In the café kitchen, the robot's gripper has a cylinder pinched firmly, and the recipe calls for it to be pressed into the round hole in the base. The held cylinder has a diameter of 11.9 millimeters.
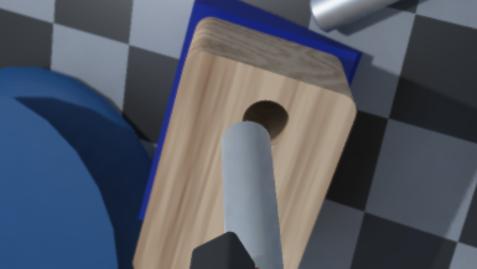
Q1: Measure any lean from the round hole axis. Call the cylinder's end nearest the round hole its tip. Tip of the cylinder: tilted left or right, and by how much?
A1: Left by 3°
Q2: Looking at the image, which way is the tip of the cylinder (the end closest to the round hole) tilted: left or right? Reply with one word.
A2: left
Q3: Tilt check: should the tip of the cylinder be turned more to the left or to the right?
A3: right
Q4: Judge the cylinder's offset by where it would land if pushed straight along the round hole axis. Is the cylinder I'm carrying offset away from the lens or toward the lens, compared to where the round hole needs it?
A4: It's offset toward the lens.
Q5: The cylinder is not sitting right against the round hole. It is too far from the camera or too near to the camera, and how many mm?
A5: Too near to the camera, by 2.4 mm.
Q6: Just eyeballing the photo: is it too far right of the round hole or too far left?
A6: It's too far left.
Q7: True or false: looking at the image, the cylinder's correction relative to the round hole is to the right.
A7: True
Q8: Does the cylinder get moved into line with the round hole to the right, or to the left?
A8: right
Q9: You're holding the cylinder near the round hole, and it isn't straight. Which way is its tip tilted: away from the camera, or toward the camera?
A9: toward
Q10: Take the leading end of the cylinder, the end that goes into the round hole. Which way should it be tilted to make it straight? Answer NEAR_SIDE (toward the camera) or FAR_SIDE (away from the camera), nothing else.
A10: FAR_SIDE
